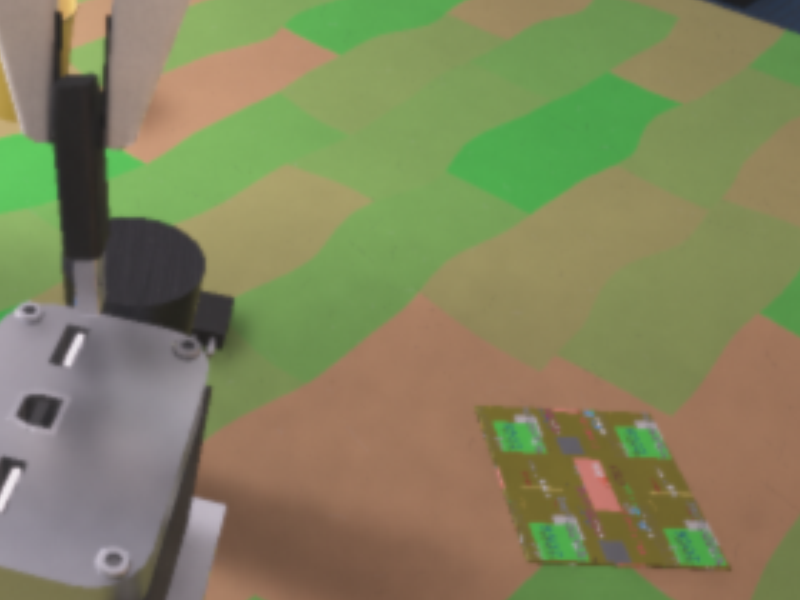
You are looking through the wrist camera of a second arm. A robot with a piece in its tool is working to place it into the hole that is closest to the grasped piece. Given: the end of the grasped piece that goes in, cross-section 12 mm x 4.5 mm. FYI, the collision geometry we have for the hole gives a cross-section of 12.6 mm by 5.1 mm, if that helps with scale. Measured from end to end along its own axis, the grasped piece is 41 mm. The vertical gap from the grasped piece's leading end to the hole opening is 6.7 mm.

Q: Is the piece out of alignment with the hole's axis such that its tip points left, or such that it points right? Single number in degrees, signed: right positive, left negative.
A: 4.5

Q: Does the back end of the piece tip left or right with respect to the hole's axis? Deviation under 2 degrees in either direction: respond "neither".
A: Left

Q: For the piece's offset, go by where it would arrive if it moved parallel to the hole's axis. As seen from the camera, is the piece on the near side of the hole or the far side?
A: far

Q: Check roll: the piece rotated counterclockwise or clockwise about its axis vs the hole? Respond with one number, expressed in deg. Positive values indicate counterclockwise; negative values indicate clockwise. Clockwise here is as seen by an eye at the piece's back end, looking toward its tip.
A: 9.9

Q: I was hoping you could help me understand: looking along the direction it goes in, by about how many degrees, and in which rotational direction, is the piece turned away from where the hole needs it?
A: 9.9° counterclockwise

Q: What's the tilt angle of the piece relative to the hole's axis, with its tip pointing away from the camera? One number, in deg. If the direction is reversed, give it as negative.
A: -18.5

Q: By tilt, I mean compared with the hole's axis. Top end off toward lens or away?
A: away

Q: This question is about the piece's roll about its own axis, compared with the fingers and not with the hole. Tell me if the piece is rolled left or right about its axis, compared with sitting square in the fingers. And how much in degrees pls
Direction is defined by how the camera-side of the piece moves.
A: Left, 1.2 degrees

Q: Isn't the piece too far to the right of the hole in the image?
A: Yes
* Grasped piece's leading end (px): (92, 305)
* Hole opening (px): (69, 345)
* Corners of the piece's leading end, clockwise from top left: (85, 294), (106, 294), (99, 317), (76, 317)
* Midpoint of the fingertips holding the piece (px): (78, 145)
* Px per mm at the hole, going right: 4.9
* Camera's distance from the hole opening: 17.1 cm
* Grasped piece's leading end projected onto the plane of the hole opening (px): (91, 330)
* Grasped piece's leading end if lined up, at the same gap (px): (69, 320)
